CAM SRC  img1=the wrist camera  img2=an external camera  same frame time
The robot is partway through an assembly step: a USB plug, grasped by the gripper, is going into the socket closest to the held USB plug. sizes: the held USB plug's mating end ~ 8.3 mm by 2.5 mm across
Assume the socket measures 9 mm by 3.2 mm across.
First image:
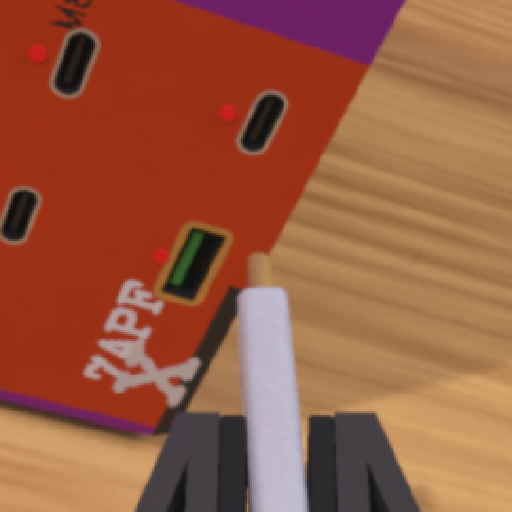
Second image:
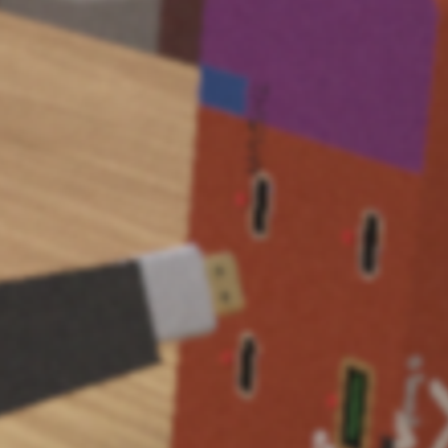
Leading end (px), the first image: (258, 278)
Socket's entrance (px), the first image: (262, 123)
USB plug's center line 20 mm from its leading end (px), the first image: (269, 419)
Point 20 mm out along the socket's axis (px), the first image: (265, 231)
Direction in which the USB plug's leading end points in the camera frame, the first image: [-0.06, -0.74, 0.67]
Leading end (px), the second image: (234, 282)
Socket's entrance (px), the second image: (370, 244)
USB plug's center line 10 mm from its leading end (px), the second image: (180, 293)
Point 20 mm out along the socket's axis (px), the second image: (262, 259)
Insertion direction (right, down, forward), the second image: [0.86, -0.12, 0.50]
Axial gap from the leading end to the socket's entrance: 25.0 mm
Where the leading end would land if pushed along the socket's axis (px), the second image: (369, 262)
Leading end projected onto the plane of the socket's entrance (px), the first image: (255, 139)

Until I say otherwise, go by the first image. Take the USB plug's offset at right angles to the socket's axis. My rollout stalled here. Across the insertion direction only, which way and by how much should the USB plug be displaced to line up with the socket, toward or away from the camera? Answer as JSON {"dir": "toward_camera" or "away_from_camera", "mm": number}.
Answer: {"dir": "toward_camera", "mm": 2.5}

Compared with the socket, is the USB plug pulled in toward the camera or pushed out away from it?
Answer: Pushed out

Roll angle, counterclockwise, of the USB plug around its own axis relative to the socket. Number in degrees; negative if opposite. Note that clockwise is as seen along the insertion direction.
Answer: 22

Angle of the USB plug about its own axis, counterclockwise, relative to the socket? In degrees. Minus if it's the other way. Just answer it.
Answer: 22

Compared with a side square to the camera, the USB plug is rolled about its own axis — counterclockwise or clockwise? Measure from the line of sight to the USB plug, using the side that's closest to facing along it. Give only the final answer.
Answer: Clockwise

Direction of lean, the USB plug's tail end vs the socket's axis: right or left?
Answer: Right

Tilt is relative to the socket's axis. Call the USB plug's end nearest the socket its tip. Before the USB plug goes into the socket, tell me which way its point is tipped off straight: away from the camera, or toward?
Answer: Toward

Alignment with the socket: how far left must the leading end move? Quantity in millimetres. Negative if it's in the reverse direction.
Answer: -0.9

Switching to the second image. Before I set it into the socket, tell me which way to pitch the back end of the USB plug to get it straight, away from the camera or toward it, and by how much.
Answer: Away from the camera by 3°

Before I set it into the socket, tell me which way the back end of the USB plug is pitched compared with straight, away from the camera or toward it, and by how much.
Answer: Toward the camera by 3°
